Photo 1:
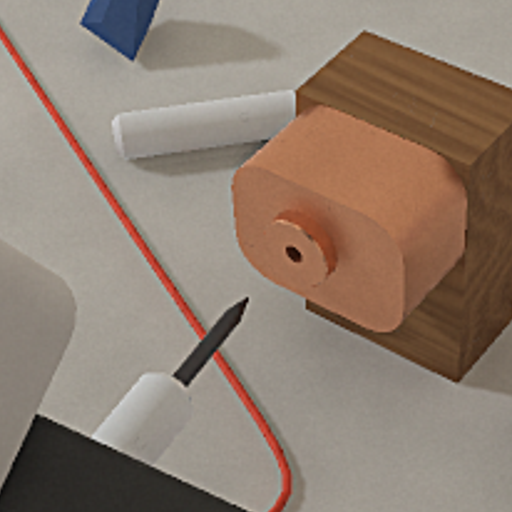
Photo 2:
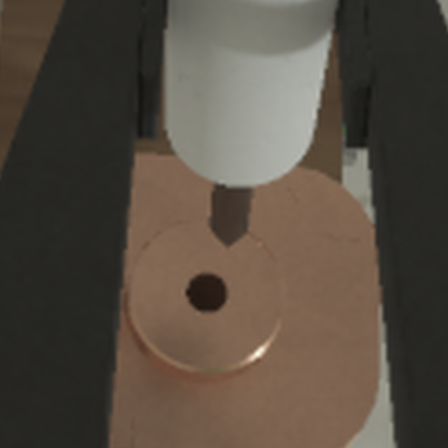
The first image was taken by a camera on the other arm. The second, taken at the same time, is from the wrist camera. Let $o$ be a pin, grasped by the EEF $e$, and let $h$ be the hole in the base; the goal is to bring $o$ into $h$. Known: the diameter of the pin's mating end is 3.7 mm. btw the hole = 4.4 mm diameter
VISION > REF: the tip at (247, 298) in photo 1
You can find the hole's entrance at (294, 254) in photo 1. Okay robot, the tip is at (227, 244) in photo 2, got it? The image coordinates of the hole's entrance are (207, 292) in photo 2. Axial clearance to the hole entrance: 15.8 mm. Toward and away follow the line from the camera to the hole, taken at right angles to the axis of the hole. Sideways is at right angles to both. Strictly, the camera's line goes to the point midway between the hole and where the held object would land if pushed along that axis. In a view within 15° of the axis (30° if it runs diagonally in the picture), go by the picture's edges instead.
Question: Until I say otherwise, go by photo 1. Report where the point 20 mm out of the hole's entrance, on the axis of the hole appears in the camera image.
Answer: (235, 311)

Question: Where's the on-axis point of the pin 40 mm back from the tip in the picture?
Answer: (136, 434)

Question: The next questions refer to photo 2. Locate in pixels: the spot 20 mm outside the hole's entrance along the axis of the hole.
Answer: (231, 229)

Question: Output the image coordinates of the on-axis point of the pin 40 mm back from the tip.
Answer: (245, 61)

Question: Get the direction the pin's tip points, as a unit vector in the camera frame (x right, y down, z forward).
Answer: [-0.03, 0.54, 0.84]

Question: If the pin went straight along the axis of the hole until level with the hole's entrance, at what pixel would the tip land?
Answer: (208, 294)

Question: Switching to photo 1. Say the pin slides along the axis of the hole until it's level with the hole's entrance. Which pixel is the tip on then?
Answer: (293, 253)

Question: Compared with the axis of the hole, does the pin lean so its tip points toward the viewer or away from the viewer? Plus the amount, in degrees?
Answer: away, 1.3 degrees

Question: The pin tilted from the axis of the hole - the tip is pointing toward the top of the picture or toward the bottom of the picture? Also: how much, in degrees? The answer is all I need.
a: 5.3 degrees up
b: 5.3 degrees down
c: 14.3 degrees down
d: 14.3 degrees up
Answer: a
